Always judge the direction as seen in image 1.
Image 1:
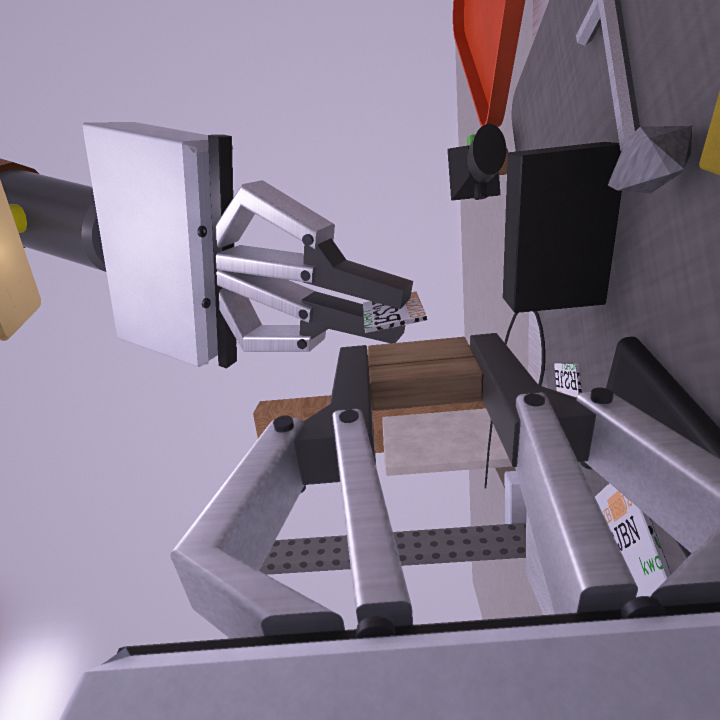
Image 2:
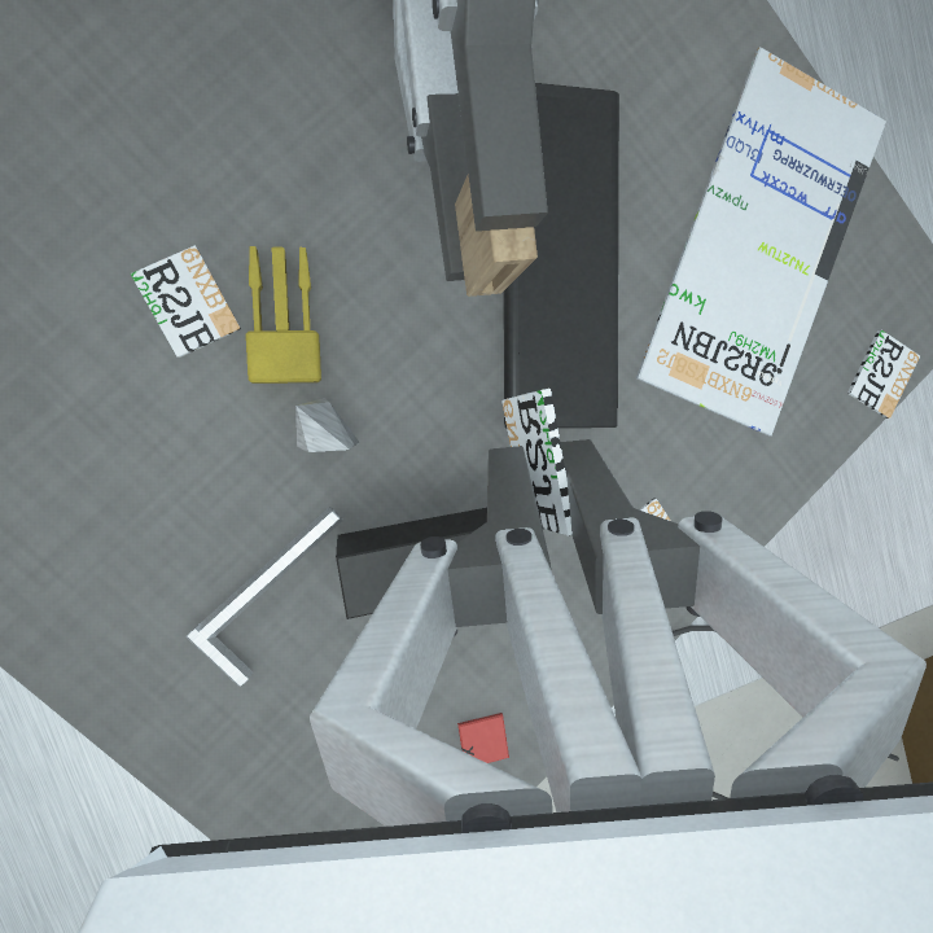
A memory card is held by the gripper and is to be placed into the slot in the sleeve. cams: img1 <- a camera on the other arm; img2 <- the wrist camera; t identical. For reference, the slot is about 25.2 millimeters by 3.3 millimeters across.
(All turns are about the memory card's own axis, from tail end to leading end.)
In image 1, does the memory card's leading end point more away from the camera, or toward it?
Toward

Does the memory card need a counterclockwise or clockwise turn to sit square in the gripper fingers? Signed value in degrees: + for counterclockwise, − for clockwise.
-19
